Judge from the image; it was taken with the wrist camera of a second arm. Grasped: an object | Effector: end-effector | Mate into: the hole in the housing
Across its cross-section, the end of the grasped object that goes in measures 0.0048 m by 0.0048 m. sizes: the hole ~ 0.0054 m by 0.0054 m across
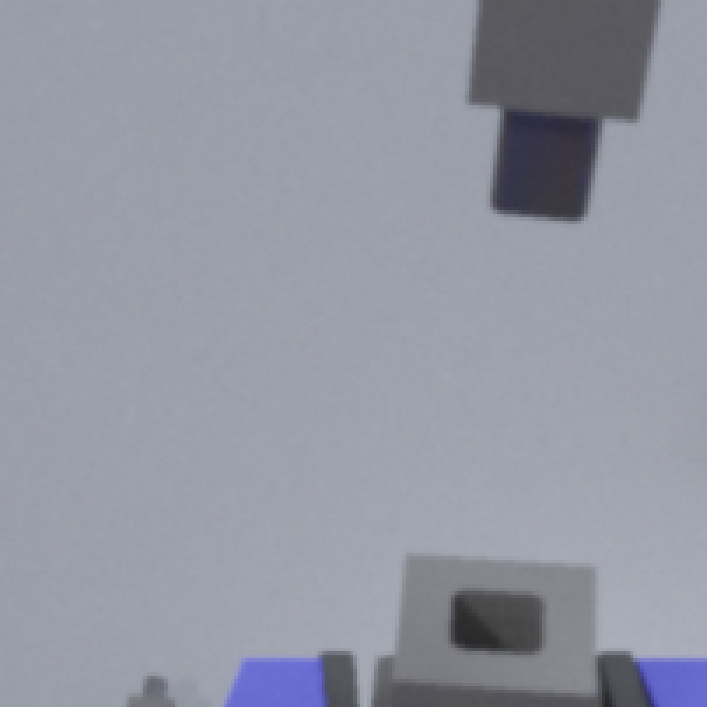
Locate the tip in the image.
[540, 194]
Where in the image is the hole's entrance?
[497, 621]
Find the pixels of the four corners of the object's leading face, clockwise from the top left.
[496, 166], [592, 176], [586, 225], [487, 213]
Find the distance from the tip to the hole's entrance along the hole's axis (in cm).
2.36 cm
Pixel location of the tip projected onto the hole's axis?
[540, 243]
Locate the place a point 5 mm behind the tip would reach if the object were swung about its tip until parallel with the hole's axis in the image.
[551, 96]
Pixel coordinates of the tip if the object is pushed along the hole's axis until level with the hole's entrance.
[498, 569]
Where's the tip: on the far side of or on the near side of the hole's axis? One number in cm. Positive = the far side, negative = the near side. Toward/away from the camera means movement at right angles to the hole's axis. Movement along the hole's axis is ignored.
0.47
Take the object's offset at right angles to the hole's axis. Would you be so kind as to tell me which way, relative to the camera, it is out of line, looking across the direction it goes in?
Away from the camera
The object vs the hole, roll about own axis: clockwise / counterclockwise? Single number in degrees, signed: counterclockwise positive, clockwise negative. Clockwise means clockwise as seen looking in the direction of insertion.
-4
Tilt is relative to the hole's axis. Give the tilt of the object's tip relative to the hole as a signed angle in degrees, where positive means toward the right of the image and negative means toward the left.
-2°
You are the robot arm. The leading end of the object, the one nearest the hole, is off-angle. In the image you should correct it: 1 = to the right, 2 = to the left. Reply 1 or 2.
1
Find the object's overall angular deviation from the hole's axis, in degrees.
2°
